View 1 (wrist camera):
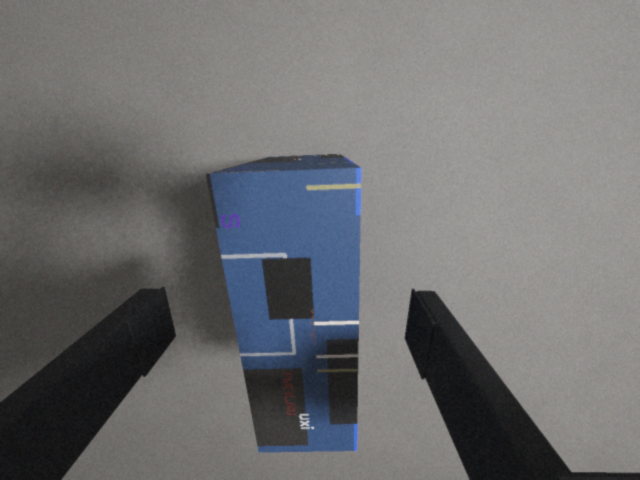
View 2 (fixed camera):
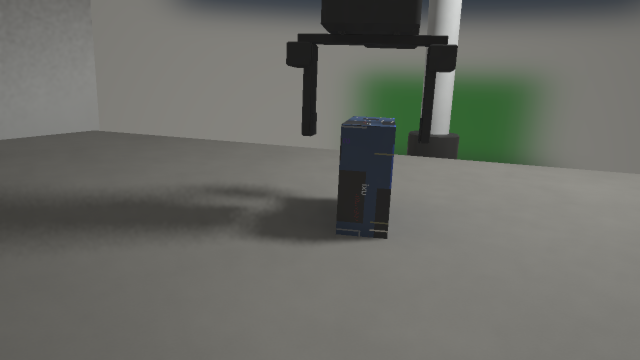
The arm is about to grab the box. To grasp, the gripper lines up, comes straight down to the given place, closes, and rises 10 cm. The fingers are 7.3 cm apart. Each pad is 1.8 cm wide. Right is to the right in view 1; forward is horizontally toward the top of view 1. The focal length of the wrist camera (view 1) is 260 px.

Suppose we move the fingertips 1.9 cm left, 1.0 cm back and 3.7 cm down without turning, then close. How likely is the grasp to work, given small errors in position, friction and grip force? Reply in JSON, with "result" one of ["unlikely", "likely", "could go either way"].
{"result": "unlikely"}

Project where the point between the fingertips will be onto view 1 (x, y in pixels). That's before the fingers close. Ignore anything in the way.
(257, 282)

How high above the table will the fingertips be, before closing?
1.9 cm
